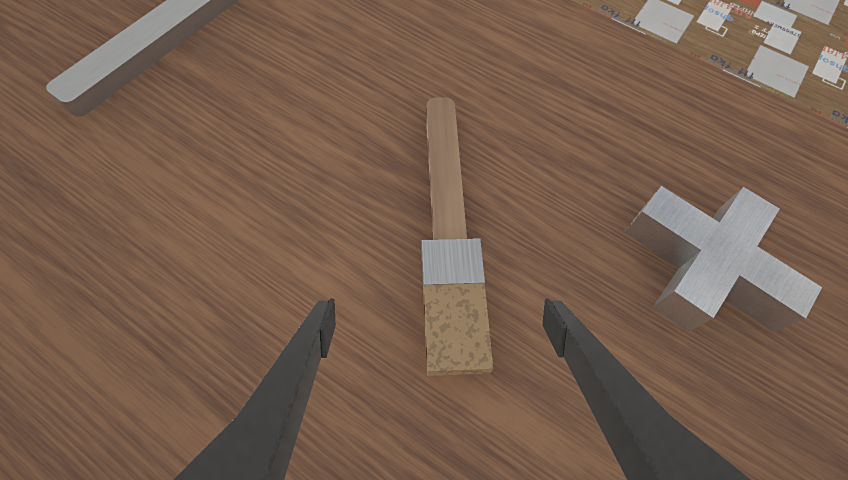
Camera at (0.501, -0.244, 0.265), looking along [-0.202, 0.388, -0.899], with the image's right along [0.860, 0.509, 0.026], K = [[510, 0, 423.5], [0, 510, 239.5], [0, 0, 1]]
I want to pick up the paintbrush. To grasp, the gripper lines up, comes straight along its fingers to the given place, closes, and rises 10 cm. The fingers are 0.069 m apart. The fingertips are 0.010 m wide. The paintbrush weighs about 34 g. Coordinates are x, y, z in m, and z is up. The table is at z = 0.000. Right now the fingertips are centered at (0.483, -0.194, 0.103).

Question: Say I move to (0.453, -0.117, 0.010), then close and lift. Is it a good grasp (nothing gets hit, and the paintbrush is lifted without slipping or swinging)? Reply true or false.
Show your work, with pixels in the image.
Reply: Open fingertips: (391, 225) and (513, 225)
Their height above the table: 0.010 m
Way in: clear.
The fingers overlap it by 0.009 m from their tips.
Width at the pads: 0.025 m
Once gripped, the pads press on it head-on.
Weight: about 34 g
Center of mass: (449, 237)
The pads can hold that.
Answer: true
